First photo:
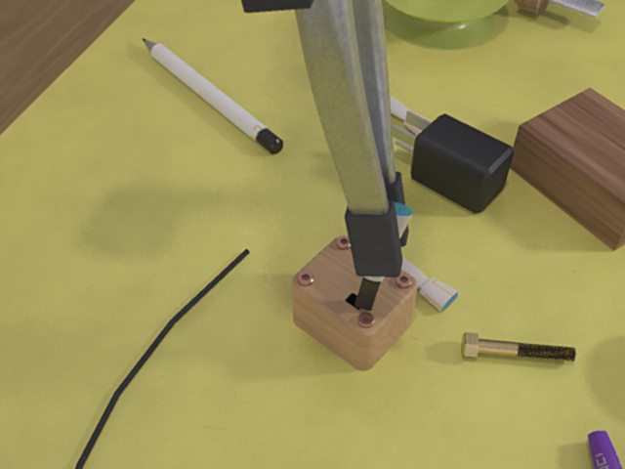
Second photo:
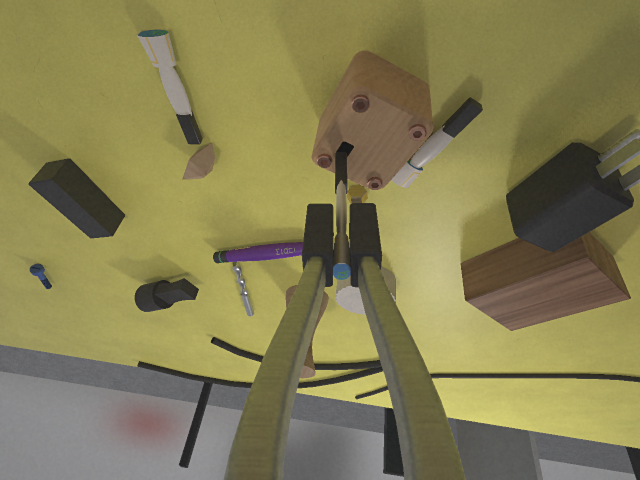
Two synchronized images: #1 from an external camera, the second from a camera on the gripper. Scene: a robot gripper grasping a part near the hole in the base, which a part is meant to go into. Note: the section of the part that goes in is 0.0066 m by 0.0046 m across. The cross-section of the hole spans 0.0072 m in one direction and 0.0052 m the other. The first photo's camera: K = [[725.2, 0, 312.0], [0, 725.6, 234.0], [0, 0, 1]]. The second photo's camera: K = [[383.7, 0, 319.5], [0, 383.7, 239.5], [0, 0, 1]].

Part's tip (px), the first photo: (363, 304)
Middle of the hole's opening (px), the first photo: (355, 301)
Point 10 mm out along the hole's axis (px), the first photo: (356, 285)
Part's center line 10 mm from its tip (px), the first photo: (369, 287)
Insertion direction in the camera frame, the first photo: [0.01, 0.65, 0.76]
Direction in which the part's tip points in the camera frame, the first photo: [-0.14, 0.69, 0.71]
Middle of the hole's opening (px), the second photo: (344, 149)
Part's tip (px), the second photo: (341, 157)
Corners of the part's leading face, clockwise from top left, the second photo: (335, 151), (346, 151), (346, 163), (335, 163)
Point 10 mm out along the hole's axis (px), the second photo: (342, 166)
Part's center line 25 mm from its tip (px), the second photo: (341, 208)
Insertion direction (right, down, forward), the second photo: [0.13, -0.78, 0.61]
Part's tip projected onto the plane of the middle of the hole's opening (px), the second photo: (341, 156)
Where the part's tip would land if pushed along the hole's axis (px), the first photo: (363, 305)
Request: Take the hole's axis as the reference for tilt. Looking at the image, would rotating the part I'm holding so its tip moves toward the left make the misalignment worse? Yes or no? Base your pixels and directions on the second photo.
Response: Yes
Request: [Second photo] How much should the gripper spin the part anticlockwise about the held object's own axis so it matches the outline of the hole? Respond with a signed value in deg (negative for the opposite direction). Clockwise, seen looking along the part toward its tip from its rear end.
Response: -27
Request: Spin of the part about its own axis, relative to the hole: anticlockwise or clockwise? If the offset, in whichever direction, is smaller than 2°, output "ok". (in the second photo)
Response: Anticlockwise
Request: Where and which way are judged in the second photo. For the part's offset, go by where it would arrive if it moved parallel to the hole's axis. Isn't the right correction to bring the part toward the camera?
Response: Yes
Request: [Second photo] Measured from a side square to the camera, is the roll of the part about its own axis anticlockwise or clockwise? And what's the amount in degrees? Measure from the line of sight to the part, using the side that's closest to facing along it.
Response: 0°
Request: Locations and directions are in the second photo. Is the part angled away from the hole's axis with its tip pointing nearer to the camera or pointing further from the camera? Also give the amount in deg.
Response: 7° nearer
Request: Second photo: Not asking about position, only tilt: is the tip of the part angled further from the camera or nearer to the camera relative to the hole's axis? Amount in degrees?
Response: 7° nearer
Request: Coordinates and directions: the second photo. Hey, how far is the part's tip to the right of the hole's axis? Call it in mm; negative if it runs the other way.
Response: -1.1
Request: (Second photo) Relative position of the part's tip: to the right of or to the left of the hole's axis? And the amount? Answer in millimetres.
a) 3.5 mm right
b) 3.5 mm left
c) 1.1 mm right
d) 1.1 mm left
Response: d
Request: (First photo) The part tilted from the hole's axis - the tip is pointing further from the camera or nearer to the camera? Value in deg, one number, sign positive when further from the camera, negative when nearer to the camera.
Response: -5
